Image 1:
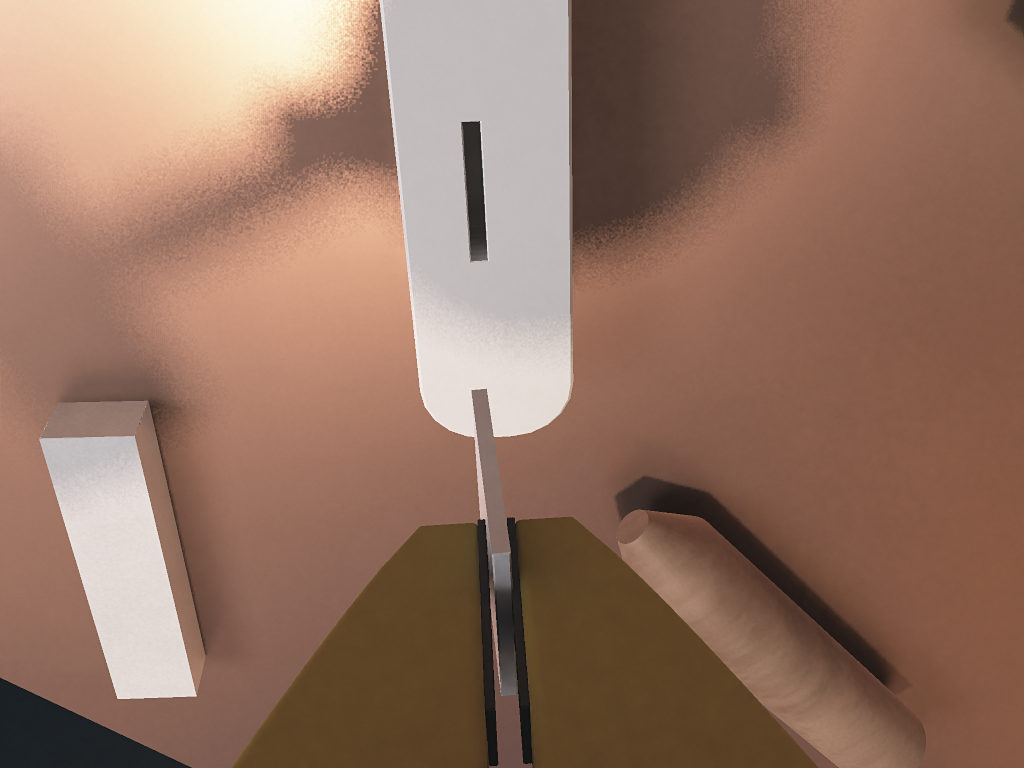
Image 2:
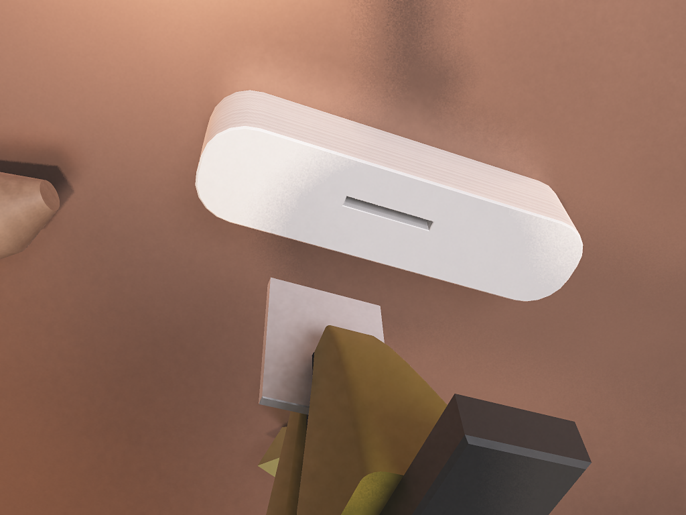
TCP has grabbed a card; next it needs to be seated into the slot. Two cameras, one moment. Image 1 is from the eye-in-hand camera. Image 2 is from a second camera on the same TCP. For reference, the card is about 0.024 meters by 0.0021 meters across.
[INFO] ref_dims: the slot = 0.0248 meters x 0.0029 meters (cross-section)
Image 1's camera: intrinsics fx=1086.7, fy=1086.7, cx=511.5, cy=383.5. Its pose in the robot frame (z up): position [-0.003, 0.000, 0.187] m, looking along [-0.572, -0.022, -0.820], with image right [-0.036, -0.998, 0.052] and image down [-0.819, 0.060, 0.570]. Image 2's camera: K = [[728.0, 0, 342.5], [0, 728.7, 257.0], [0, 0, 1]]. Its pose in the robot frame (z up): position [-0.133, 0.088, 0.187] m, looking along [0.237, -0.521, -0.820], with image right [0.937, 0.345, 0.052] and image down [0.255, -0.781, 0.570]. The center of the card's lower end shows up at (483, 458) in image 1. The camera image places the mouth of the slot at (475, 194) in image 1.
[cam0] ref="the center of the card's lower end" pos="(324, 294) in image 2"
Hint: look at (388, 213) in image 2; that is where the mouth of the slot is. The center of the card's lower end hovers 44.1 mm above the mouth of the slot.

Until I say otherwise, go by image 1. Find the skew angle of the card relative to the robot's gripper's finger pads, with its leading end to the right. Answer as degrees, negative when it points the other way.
-3

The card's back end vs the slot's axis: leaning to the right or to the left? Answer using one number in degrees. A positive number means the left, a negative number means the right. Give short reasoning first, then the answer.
Leading end at (483, 458)
30 mm back along its center line: (504, 616)
If it were straight, that would be at (491, 617)
The difference has a component of 13.0 px to the right
At about 8.47 px/mm, that's 13.0 / 8.47 = 1.5 mm
Its back end leans asin(1.5 / 30) = 3° that way, so its leading end points to the left
So: -3

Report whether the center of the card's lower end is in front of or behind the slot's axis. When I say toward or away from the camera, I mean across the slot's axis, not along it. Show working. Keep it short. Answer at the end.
Image 1: leading end at (483, 458), slot at (475, 194)
Image 2: leading end at (324, 294), slot at (388, 213)
Let g be the gap along the axis, d the offset away from image 1's camera, and s the offset to the right in image 1
s ≈ -0.9 mm
In image 1 it looks 36.5 mm out along the axis: 0.42 g + 0.91 d + 0.01 s = 36.5
In image 2 it looks 13.8 mm out along the axis: 0.53 g - 0.45 d + 0.72 s = 13.8
Solving: g = 44.1 mm, d = 19.8 mm
So: behind
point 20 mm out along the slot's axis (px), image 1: (478, 252)
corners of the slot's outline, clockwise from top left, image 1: (462, 122), (480, 121), (487, 260), (471, 261)
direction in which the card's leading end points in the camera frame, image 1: [-0.10, -0.57, 0.82]
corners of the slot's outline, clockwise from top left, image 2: (346, 196), (433, 222), (429, 230), (342, 205)
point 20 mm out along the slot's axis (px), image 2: (397, 257)
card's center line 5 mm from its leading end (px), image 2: (325, 311)
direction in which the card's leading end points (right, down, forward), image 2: [-0.03, -0.61, 0.79]
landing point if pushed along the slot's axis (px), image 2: (319, 189)
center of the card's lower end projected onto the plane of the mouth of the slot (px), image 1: (475, 299)
